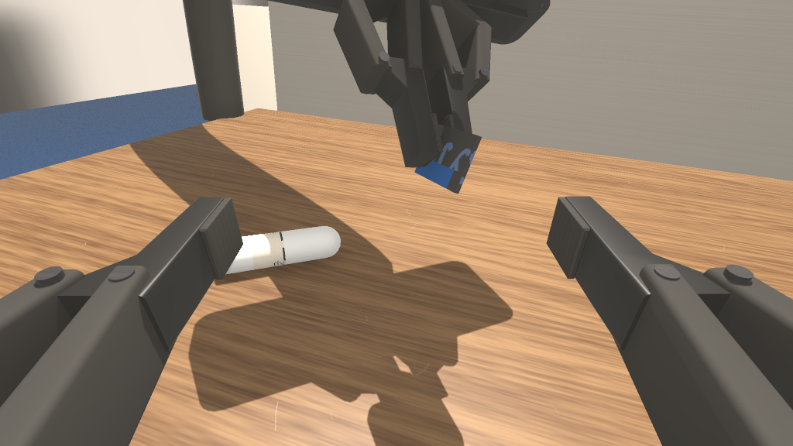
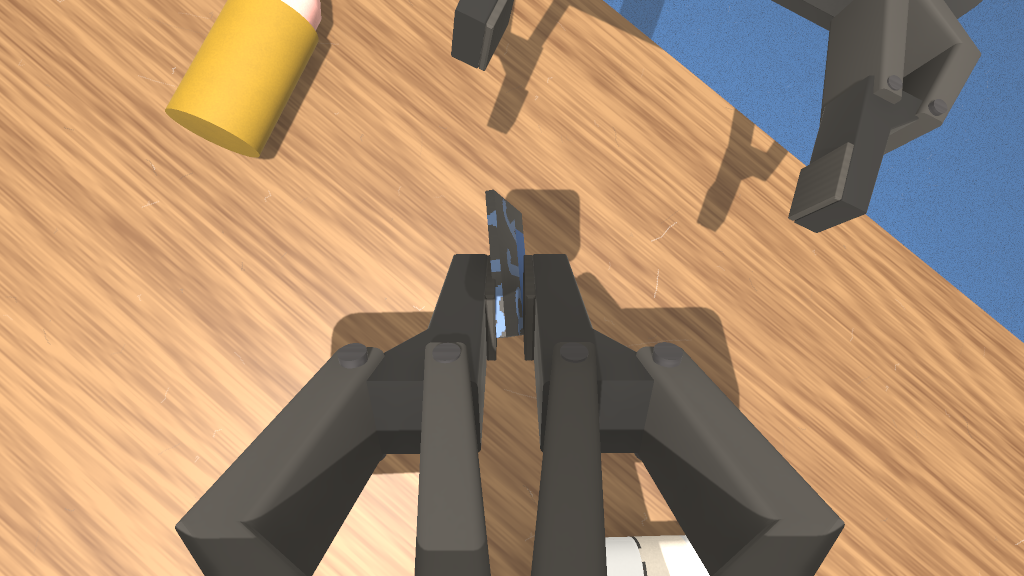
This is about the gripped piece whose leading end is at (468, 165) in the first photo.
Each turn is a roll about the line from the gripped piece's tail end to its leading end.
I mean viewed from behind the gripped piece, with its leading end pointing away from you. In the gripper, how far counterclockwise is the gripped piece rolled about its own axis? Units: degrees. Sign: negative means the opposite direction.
15.7
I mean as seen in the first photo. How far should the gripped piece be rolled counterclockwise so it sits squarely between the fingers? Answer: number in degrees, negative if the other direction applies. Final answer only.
15.7
